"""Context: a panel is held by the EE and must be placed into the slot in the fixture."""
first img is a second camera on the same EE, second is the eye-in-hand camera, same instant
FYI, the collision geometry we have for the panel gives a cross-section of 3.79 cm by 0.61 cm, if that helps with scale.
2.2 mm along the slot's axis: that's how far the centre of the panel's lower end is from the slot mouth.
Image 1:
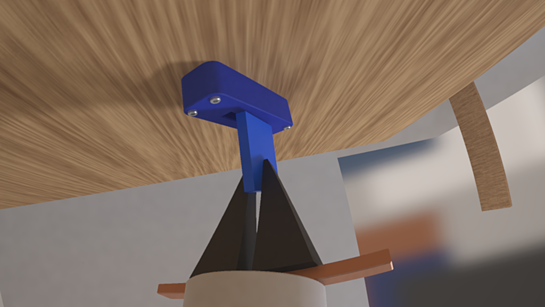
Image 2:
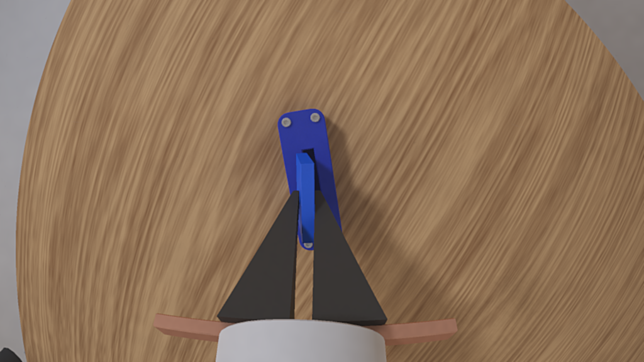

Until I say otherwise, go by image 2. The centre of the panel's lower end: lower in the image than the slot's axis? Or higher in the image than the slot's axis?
lower
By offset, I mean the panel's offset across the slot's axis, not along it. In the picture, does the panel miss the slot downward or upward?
It misses downward in the picture.
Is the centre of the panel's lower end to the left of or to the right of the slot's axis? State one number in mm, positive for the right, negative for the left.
-7
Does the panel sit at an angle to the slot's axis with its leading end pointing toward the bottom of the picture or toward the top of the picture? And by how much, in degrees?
down, 1 degree
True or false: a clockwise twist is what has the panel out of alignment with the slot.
True
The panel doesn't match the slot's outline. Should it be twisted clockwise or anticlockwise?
anticlockwise
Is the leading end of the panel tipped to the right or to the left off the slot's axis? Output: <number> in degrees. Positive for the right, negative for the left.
-5
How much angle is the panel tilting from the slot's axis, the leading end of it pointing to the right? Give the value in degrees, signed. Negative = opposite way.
-5
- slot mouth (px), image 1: [246, 121]
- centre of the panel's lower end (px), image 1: [255, 120]
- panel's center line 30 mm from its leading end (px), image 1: [261, 168]
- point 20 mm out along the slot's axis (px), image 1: [252, 151]
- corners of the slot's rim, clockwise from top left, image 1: [222, 116], [230, 112], [266, 125], [258, 128]
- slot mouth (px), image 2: [313, 181]
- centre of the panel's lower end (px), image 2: [301, 185]
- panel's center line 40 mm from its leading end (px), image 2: [307, 202]
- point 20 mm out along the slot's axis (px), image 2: [313, 189]
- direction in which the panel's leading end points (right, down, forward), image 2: [-0.13, -0.20, 0.97]
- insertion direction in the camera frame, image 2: [-0.04, -0.22, 0.97]
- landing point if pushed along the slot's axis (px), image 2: [301, 184]
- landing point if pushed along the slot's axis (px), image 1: [254, 116]
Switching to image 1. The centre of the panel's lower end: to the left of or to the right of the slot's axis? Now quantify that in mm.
right, 6 mm
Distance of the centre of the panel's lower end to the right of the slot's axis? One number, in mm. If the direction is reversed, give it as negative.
+6
